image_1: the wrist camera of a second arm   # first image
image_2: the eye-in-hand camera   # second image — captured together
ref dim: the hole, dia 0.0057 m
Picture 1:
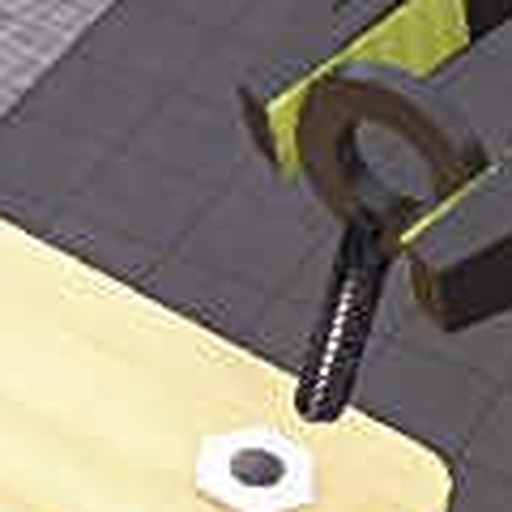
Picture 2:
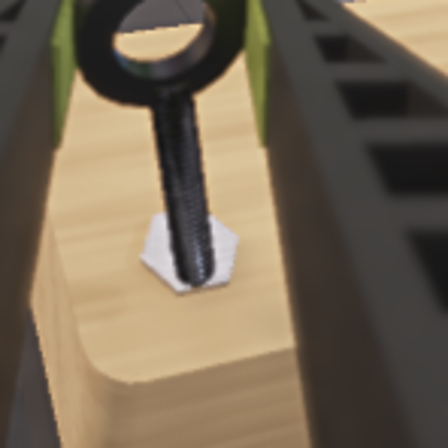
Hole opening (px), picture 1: (256,467)
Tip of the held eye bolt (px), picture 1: (318,405)
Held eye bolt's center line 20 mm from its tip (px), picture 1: (359,272)
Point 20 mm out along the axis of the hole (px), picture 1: (279,302)
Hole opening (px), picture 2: (190,244)
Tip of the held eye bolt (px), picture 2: (195,270)
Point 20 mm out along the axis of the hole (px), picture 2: (210,131)
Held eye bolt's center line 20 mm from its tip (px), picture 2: (177,139)
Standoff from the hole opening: 4.6 mm
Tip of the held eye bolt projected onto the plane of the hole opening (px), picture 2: (191,294)
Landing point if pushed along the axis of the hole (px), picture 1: (313,441)

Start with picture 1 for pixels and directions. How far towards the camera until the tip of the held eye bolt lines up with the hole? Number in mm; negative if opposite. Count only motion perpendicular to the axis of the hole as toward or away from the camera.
4.7

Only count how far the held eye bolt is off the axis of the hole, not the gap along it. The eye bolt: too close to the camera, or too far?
Too far

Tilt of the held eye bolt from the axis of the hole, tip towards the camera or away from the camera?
Away

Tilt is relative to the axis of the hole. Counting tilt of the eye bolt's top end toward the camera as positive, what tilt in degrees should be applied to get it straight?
-12°

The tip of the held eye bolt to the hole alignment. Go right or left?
Left

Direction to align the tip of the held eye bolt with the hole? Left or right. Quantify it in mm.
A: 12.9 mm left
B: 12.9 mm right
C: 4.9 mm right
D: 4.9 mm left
D

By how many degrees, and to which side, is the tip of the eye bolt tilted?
5° to the left

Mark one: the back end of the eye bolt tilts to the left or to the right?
right

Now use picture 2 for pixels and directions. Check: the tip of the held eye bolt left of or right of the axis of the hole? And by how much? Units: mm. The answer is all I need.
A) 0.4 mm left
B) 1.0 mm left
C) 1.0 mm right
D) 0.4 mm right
C

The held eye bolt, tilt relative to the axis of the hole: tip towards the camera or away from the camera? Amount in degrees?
3° towards

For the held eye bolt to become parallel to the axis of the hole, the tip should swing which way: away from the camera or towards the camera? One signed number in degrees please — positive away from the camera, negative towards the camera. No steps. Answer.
3
